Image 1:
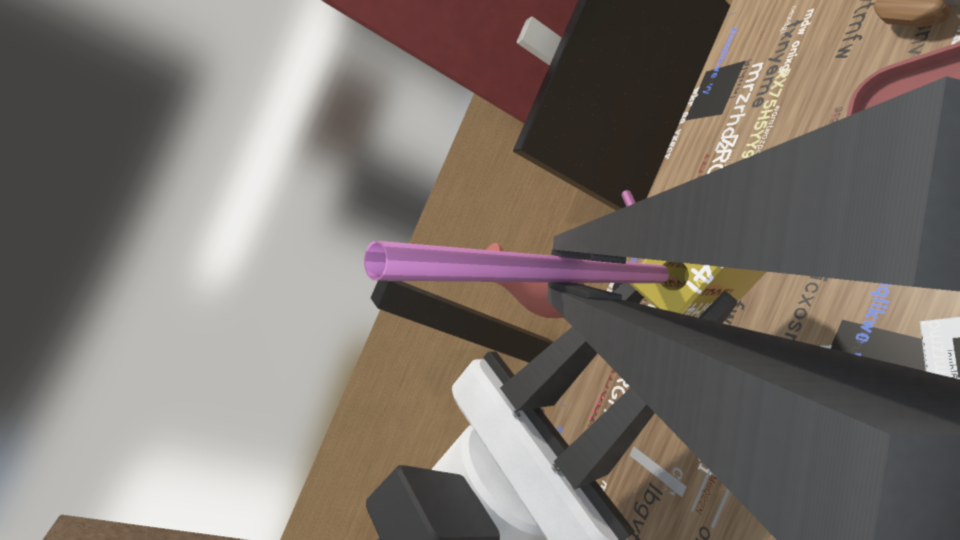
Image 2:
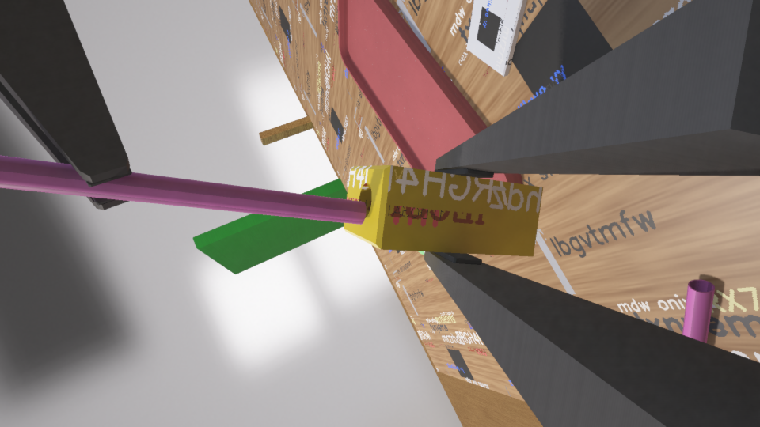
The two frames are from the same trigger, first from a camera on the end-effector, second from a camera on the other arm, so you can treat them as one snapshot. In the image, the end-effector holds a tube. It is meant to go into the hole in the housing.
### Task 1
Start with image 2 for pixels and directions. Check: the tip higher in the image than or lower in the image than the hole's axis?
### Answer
lower

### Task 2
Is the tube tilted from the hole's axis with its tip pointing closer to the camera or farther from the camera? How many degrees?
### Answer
0 deg

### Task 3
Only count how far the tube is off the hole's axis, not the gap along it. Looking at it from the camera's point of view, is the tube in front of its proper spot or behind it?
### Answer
front

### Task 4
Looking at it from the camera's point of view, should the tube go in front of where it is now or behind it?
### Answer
behind

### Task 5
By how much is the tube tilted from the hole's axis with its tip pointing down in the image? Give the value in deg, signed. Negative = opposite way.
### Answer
1

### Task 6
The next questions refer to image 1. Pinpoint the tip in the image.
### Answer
(659, 274)

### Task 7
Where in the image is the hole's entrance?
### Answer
(673, 275)

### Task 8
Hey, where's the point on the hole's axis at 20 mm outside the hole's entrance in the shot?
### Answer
(652, 273)

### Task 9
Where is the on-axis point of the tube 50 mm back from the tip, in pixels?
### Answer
(602, 271)

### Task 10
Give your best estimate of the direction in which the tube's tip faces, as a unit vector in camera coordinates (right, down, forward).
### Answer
[0.66, 0.02, 0.75]

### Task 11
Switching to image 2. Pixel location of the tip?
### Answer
(361, 213)

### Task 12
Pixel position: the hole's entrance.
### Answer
(365, 200)

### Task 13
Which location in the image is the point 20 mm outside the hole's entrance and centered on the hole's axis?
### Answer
(309, 195)

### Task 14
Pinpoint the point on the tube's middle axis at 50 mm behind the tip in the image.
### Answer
(205, 195)

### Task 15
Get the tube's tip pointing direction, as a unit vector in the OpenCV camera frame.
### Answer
[0.91, 0.10, 0.40]

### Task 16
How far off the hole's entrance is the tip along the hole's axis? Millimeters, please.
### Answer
1.8 mm

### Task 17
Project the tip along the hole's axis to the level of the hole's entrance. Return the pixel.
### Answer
(366, 213)

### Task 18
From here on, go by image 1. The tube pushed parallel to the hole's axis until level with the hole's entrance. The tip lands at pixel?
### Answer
(661, 274)
